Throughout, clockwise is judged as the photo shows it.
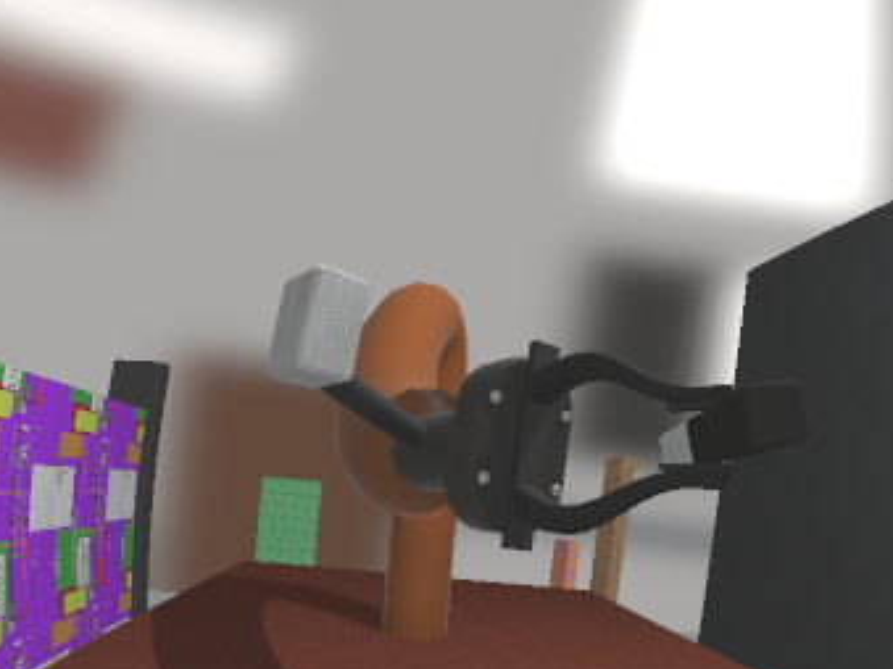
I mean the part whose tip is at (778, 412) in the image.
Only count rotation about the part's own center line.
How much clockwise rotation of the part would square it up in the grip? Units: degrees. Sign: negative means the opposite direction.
18
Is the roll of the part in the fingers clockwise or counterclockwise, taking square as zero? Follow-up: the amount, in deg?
counterclockwise, 18°
